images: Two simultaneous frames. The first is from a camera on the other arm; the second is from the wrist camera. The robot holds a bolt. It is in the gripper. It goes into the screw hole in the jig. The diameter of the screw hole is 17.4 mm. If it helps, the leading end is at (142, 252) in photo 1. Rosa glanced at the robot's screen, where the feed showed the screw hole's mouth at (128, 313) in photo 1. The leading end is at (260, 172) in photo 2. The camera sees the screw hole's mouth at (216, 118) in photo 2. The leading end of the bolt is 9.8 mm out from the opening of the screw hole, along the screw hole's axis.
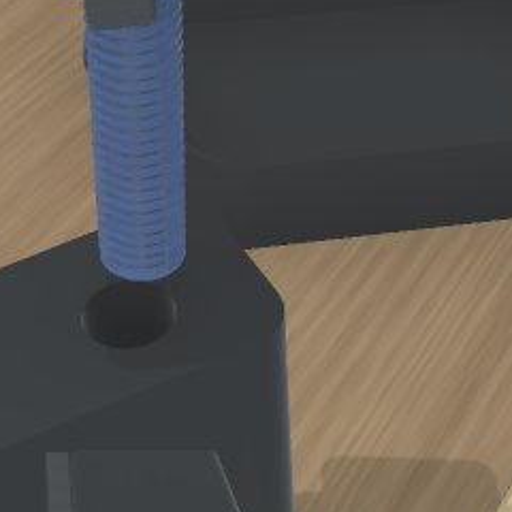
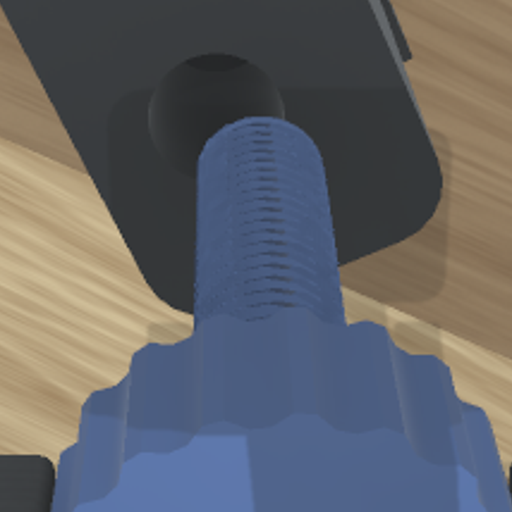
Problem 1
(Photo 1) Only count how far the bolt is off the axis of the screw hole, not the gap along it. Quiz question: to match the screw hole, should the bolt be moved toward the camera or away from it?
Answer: Toward it

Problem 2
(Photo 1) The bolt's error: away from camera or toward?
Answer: Away from the camera.

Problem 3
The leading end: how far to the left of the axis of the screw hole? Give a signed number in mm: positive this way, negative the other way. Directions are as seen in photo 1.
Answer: -4

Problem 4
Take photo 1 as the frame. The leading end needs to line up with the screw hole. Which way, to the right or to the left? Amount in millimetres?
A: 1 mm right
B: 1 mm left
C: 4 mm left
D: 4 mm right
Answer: C

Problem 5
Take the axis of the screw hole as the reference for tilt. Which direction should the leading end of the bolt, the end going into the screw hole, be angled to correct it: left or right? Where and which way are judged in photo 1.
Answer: right

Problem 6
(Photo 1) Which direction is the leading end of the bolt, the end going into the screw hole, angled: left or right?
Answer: left
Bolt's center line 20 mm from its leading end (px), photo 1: (139, 168)
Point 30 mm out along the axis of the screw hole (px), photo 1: (111, 190)
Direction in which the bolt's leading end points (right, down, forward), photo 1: [0.08, 0.69, 0.71]
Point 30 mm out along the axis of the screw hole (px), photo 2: (216, 208)
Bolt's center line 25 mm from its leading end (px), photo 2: (266, 268)
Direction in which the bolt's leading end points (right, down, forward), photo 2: [0.00, -0.45, 0.90]
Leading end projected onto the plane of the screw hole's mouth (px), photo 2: (258, 144)
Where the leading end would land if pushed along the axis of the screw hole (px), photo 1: (147, 291)

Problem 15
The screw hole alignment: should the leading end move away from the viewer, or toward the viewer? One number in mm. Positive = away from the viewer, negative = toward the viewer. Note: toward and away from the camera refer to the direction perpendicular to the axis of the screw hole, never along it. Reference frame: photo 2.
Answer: -4

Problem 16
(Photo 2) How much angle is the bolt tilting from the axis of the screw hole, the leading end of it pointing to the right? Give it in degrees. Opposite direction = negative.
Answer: 0
